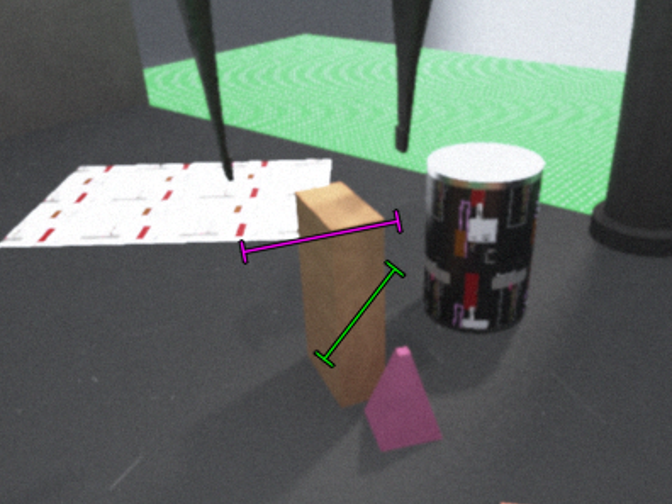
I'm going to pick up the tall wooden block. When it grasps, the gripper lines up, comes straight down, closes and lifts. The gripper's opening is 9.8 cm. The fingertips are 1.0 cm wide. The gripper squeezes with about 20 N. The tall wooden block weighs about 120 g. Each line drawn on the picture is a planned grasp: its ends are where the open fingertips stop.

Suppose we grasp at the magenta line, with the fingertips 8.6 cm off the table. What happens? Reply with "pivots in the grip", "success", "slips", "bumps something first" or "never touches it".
success
